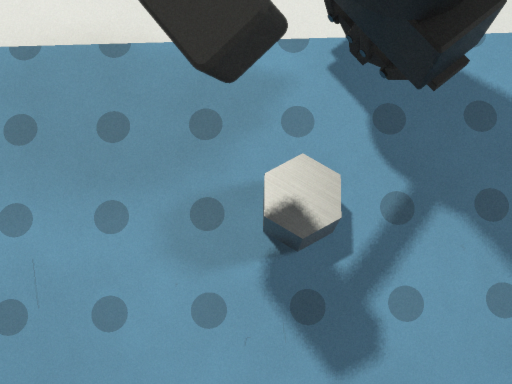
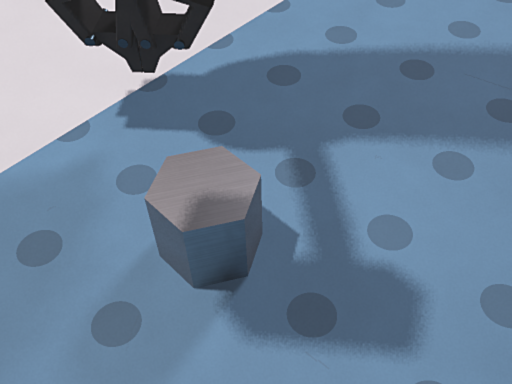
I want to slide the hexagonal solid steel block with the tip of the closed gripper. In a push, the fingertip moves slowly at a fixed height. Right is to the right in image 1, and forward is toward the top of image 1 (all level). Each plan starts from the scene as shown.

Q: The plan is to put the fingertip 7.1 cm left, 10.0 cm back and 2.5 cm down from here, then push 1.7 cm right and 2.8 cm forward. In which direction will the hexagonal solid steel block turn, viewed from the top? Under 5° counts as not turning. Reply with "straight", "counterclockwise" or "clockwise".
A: clockwise

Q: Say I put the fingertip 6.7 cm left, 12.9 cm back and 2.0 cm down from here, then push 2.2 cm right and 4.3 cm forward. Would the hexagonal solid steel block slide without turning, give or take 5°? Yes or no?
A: No

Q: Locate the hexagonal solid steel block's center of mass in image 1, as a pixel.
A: (300, 204)

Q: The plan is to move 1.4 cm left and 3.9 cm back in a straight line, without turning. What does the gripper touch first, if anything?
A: Nothing
